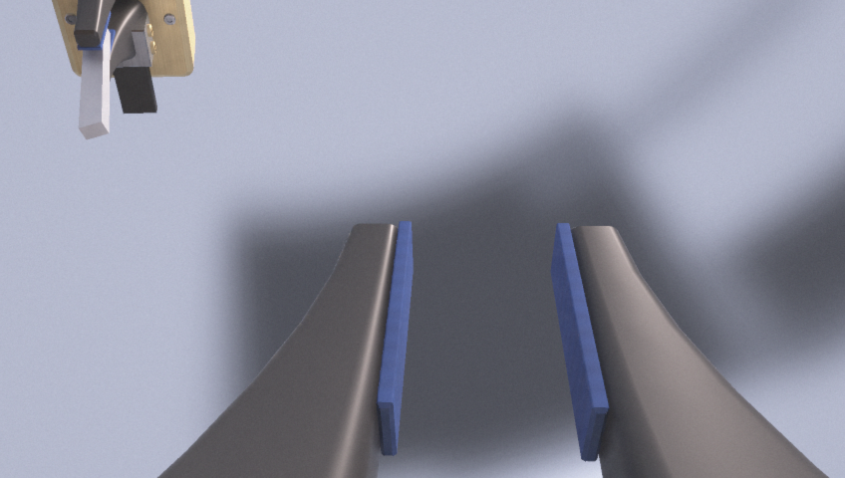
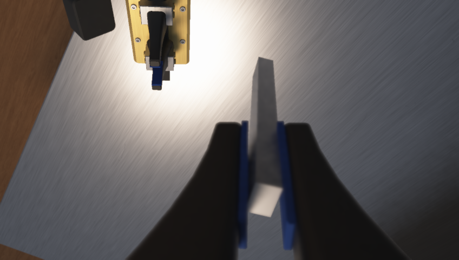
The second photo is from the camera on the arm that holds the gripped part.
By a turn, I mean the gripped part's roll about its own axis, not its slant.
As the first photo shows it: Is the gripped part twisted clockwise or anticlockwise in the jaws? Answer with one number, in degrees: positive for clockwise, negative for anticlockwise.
-14
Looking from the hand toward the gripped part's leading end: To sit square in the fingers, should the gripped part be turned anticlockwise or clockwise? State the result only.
Anticlockwise
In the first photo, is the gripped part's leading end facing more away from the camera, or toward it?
Toward
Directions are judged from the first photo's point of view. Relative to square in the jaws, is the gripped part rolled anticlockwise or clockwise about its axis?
Anticlockwise
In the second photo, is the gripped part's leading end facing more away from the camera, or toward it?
Away
